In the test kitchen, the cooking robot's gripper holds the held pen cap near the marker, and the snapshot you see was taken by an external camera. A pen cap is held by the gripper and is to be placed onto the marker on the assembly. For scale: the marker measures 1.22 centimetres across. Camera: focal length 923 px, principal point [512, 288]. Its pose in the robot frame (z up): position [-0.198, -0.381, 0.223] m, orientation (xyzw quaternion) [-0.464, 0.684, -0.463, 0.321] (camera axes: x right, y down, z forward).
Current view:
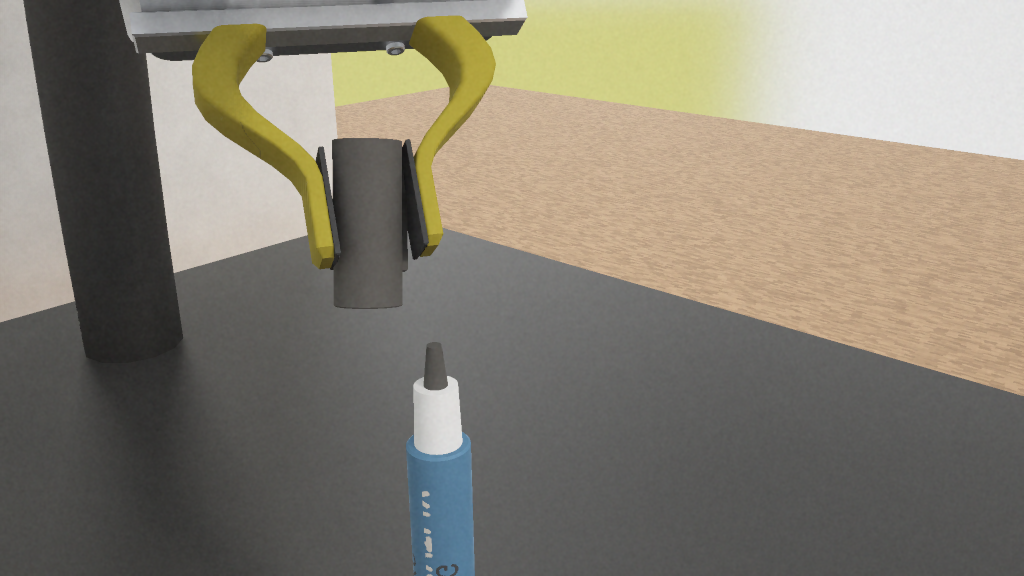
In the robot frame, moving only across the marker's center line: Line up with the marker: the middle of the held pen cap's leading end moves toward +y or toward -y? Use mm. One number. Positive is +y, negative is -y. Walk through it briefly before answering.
Move to the right ≈ 14.8 mm, along [-0.24, -0.97, 0.00]
Move away from the viewer ≈ 4.4 mm, along [0.97, -0.24, 0.00]
y: 14.8 × -0.97 + 4.4 × -0.24 = -15.4 mm
Answer: -15.4
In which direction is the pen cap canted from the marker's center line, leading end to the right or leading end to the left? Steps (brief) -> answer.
Leading end at [368, 305]
30 mm back along its center line: [367, 174]
If it were straight, that would be at [359, 179]
The difference has a component of 7.1 px to the right
At about 4.52 px/mm, that's 7.1 / 4.52 = 1.6 mm
Its upper end leans asin(1.6 / 30) = 3° that way, so its leading end points to the left
Answer: left
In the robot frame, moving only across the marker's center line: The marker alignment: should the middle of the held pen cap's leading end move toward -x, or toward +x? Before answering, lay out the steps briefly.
Move to the right ≈ 14.8 mm, along [-0.24, -0.97, 0.00]
Move away from the viewer ≈ 4.4 mm, along [0.97, -0.24, 0.00]
x: 14.8 × -0.24 + 4.4 × 0.97 = 0.7 mm
Answer: +x
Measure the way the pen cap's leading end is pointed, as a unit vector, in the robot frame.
[-0.27, 0.12, -0.96]
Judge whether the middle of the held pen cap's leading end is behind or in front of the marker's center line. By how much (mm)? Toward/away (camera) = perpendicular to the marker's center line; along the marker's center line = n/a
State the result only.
in front, 4.4 mm
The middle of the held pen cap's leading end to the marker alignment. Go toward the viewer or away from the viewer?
away
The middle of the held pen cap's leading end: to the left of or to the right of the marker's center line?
left
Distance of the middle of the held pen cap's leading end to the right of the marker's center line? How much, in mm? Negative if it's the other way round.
-14.8
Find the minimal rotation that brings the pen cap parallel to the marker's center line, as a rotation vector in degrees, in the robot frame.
[-7, -16, 0]
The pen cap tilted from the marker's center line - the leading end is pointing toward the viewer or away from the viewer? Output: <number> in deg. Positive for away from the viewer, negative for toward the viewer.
-17
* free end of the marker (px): [434, 345]
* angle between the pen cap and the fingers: 18 deg
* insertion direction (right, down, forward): [0.01, 0.93, 0.37]
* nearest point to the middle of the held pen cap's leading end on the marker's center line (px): [431, 294]
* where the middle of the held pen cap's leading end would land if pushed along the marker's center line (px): [372, 357]
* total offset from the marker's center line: 15.5 mm
